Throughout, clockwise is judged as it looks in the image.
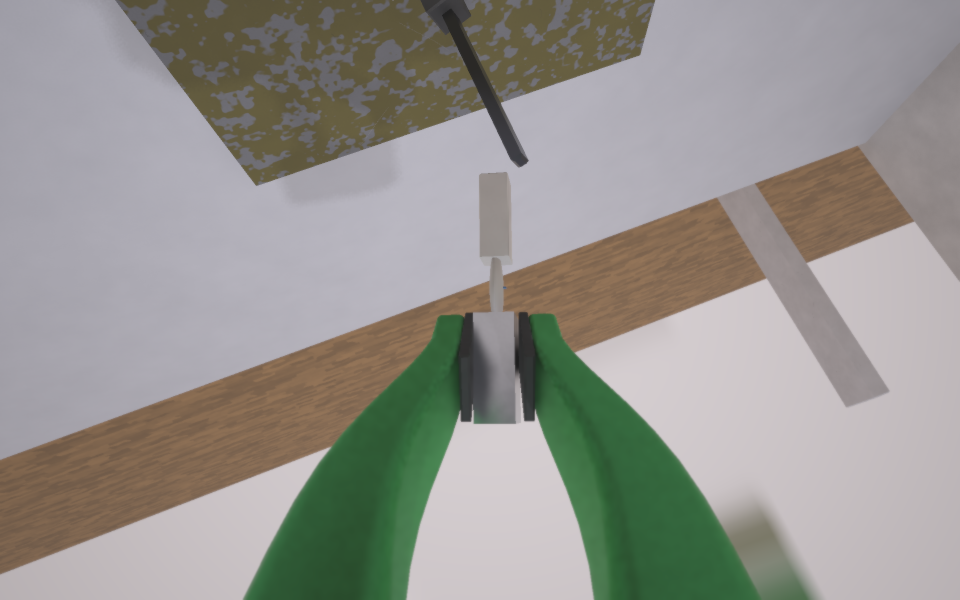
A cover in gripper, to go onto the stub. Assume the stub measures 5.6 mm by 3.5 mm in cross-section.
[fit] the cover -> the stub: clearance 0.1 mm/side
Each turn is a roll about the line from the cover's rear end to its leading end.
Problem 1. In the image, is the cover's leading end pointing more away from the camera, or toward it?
away
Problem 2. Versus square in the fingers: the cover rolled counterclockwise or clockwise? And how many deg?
7° counterclockwise
